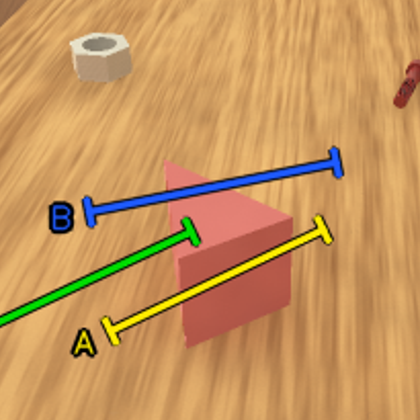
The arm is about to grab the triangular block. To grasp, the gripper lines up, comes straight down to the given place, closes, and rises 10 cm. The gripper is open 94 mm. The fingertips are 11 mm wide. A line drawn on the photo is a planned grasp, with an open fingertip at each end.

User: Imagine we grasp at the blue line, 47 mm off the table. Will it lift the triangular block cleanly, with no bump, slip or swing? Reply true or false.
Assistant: false
